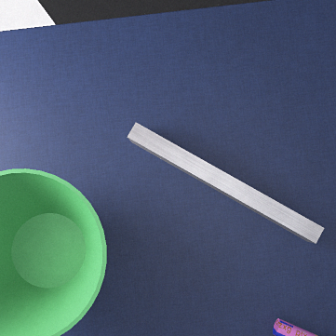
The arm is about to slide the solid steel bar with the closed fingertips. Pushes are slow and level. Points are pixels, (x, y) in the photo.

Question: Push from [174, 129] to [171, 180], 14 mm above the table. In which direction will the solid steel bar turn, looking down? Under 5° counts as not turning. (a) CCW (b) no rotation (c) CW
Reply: a
